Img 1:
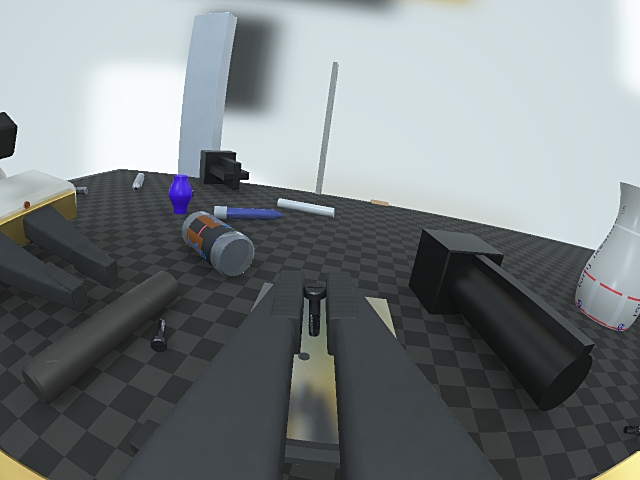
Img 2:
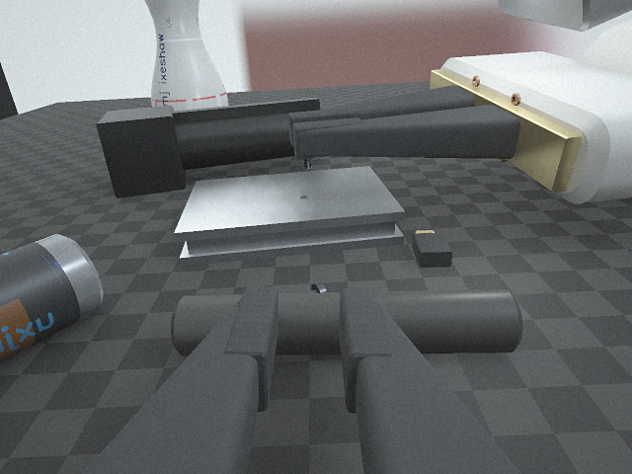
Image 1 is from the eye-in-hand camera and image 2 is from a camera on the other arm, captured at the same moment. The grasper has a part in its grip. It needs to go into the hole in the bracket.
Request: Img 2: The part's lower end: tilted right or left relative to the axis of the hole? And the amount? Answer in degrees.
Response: Can't tell exactly from this view: probably between 17° left and 11° right. I'd look again from closer, or from another side.

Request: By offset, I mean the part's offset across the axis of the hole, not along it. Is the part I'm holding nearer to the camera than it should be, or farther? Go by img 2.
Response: It's farther than it should be.

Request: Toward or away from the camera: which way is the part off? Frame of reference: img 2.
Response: Away from the camera
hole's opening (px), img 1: x=303, y=356
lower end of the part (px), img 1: x=314, y=333
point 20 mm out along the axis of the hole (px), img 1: x=309, y=313
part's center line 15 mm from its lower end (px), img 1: x=314, y=297
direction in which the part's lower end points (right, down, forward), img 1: [-0.02, 0.94, 0.33]
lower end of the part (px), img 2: x=308, y=167
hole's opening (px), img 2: x=305, y=197
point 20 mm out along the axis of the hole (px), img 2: x=302, y=154
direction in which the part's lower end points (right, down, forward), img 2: [0.04, 0.84, 0.54]
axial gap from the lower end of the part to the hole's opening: 13.2 mm
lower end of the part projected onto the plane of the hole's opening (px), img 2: x=309, y=194
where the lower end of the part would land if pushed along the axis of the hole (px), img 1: x=310, y=361
